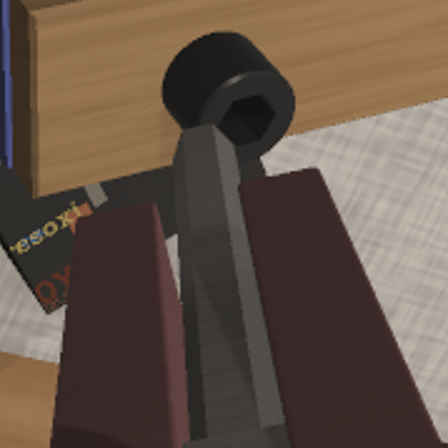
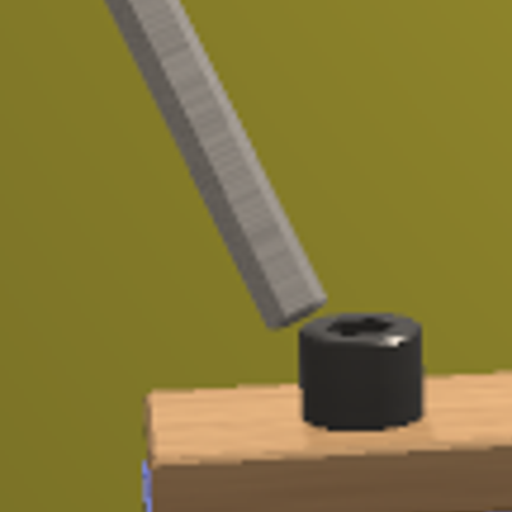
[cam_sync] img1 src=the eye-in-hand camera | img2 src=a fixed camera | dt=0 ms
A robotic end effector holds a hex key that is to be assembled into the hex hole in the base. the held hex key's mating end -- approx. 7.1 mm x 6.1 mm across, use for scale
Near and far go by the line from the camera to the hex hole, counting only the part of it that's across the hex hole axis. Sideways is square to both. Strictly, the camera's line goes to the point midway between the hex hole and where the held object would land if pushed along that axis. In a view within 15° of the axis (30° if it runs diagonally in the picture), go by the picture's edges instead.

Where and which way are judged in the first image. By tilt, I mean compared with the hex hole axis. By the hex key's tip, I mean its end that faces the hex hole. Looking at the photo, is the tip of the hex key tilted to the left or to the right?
To the right.
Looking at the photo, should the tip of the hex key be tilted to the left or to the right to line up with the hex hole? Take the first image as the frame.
To the left.
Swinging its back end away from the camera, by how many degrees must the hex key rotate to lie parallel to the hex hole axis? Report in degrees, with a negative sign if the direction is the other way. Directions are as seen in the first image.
+31
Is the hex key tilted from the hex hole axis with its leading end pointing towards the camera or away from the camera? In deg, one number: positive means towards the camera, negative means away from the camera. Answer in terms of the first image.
-31
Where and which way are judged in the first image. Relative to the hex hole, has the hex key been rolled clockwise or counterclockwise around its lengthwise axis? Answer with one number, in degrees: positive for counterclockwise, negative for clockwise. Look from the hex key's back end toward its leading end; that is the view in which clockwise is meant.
+10
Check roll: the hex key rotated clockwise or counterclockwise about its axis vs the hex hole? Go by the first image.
counterclockwise
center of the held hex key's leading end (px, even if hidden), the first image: (203, 151)
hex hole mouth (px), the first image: (246, 120)
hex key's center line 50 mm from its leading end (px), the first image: (223, 313)
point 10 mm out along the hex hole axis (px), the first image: (287, 169)
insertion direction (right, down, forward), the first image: [-0.35, -0.51, 0.79]
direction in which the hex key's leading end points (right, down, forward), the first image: [0.07, -0.22, 0.97]
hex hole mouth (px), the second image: (359, 327)
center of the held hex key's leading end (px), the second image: (299, 317)
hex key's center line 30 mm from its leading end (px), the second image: (170, 57)
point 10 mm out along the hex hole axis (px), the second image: (356, 232)
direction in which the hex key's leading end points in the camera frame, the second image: [0.45, 0.89, 0.04]
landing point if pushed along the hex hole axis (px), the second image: (299, 333)
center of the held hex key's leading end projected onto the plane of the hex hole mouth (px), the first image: (196, 142)
